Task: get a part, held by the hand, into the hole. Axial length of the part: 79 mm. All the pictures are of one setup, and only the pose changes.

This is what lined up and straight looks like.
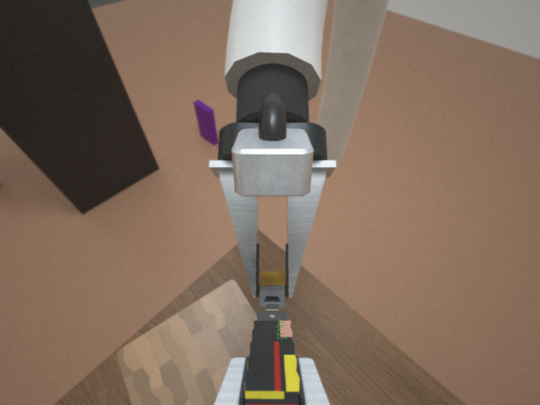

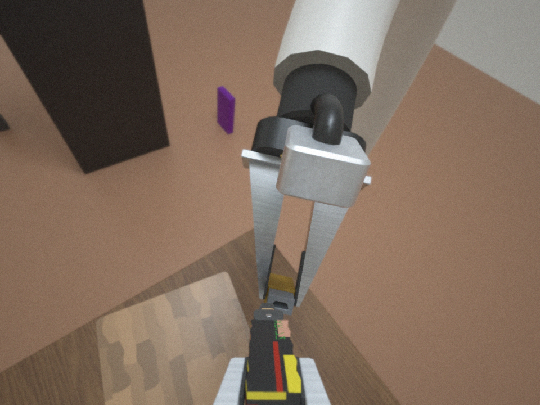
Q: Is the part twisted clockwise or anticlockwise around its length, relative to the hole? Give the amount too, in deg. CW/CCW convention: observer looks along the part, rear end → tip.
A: 10° anticlockwise
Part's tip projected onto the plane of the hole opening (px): (267, 302)
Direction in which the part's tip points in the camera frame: [-0.03, -0.03, 1.00]

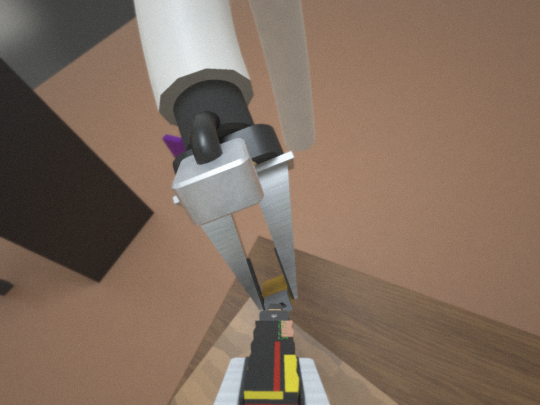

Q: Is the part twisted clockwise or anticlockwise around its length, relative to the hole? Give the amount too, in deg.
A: 20° clockwise
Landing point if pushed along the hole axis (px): (275, 300)
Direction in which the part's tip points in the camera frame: [0.03, -0.02, 1.00]

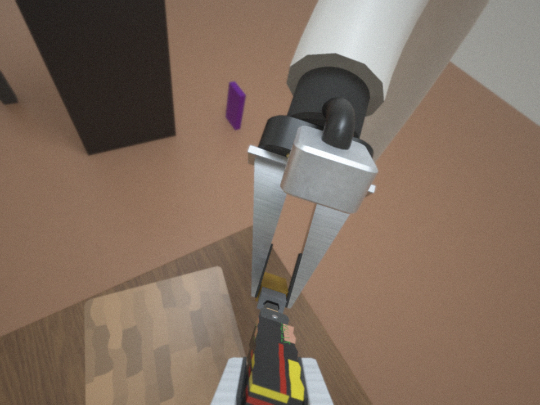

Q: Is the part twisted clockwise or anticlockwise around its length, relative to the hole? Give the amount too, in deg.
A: 0°
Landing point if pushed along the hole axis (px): (271, 304)
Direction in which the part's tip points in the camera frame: [0.01, -0.02, 1.00]

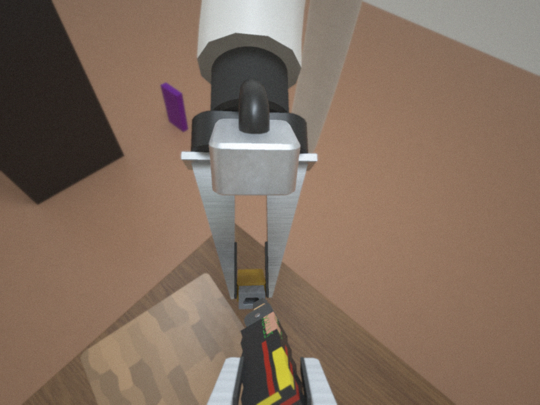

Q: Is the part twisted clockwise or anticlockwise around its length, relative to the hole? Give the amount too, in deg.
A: 28° anticlockwise
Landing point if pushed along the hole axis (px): (258, 300)
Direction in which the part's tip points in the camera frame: [-0.11, -0.07, 0.99]

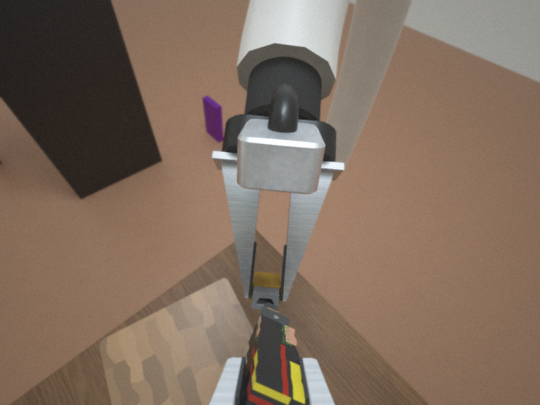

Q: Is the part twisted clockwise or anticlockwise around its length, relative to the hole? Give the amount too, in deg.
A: 19° clockwise
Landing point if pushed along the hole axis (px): (271, 305)
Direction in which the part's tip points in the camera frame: [0.01, -0.02, 1.00]

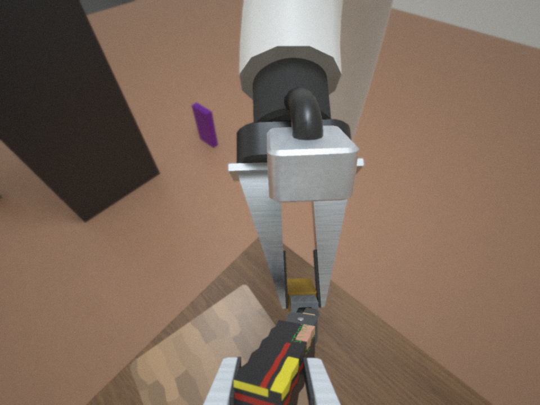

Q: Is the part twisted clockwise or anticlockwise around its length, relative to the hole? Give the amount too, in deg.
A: 2° clockwise
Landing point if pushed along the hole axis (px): (311, 309)
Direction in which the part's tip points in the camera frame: [0.36, 0.00, 0.93]

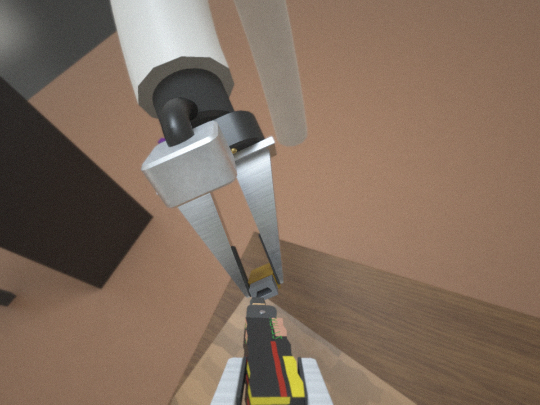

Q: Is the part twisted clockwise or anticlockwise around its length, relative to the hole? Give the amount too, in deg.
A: 29° clockwise
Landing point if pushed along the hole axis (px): (258, 295)
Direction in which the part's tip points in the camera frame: [-0.12, -0.09, 0.99]
